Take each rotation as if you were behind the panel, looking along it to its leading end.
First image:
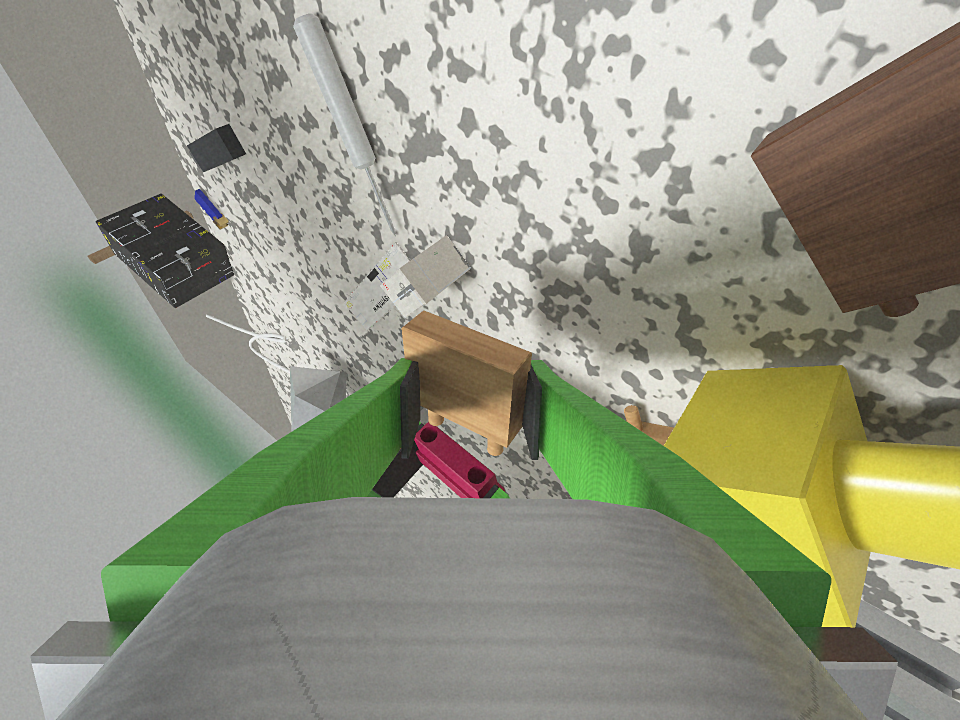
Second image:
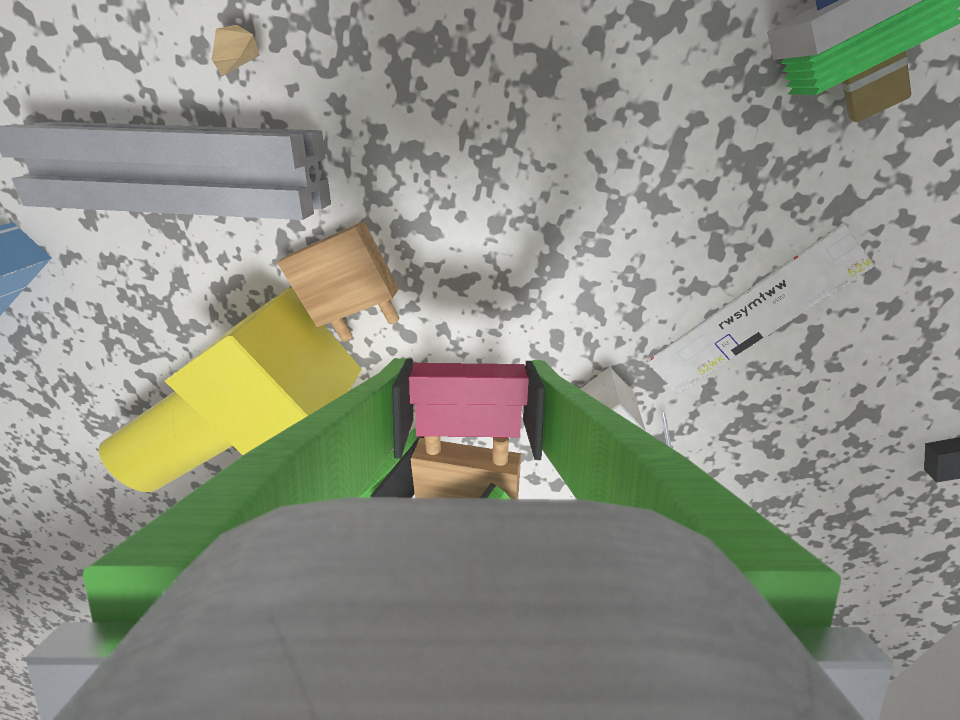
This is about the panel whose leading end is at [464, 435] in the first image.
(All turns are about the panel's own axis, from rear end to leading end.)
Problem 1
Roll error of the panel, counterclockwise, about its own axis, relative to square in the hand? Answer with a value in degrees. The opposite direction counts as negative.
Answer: -32
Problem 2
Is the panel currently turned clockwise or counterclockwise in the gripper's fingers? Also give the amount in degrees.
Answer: Clockwise, 32°
